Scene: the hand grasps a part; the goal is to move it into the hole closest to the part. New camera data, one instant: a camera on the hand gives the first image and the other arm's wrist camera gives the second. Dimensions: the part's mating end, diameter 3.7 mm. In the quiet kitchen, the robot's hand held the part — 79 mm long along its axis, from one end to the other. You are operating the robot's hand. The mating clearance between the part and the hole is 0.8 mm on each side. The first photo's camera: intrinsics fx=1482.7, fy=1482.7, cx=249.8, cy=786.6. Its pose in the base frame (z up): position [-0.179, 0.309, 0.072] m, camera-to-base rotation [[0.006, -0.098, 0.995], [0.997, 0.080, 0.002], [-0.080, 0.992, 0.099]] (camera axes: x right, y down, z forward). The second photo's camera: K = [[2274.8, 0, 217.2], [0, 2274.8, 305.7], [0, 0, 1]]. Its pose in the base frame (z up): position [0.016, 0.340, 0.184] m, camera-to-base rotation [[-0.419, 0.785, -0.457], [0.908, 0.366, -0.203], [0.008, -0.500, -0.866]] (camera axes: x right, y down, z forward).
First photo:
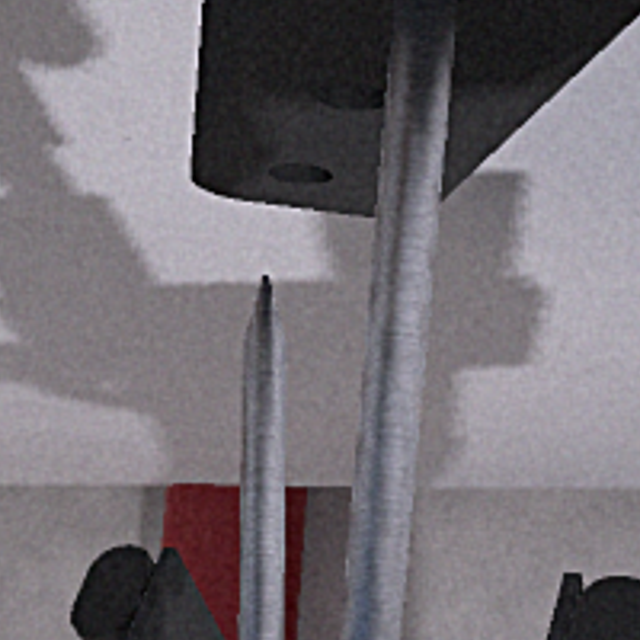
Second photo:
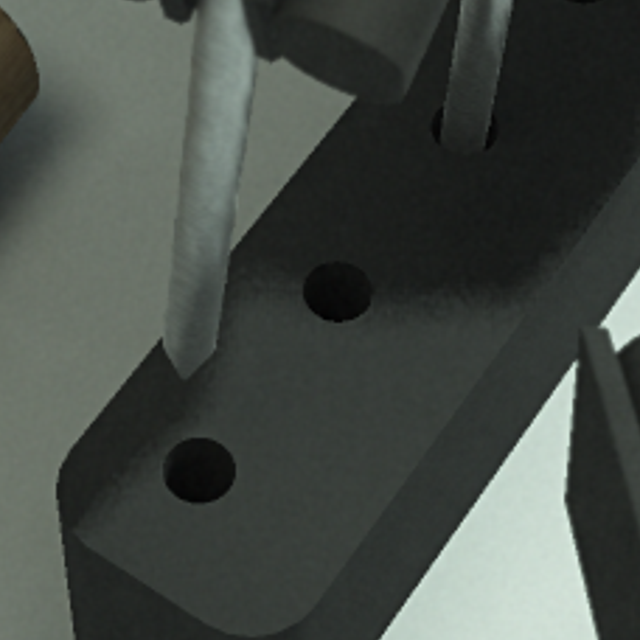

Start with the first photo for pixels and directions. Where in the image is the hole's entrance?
(300, 174)

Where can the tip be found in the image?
(265, 275)

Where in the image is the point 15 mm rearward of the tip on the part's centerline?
(263, 460)

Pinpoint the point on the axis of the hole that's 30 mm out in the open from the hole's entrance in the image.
(271, 536)

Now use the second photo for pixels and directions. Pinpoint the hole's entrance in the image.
(199, 470)

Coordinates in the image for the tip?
(184, 376)

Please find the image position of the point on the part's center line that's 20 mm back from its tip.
(202, 235)

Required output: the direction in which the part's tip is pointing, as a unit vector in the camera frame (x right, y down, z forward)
[-0.07, 0.47, 0.88]

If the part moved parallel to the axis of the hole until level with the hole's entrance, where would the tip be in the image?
(185, 433)

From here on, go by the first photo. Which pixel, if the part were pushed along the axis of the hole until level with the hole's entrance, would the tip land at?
(274, 163)

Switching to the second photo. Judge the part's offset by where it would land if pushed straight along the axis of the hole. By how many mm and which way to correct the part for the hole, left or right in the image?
1.0 mm right

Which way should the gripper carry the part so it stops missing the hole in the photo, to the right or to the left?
It should carry it to the right.

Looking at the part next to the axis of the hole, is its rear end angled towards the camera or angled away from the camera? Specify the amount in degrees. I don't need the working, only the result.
1.8° towards

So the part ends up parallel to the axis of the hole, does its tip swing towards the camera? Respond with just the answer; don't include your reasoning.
yes

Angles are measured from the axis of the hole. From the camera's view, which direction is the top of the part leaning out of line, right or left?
Right

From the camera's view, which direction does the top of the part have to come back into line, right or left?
Left

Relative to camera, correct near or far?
Near

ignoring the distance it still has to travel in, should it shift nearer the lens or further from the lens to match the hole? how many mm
nearer the lens, 3.0 mm
